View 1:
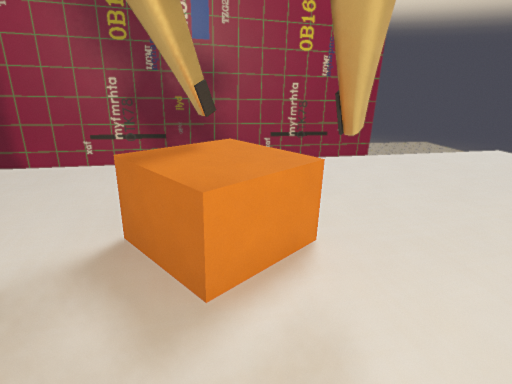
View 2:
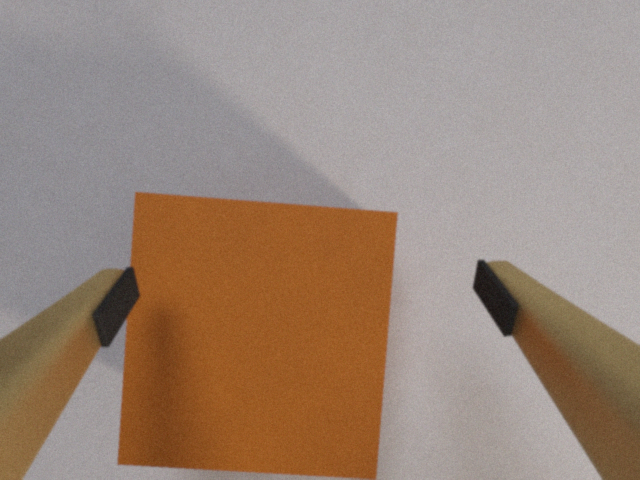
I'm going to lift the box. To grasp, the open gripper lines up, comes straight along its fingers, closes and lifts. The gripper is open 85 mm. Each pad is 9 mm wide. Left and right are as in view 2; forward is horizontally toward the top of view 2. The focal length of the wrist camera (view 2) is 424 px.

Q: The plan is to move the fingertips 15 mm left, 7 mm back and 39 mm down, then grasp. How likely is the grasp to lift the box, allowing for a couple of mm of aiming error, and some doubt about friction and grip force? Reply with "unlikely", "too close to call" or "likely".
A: likely
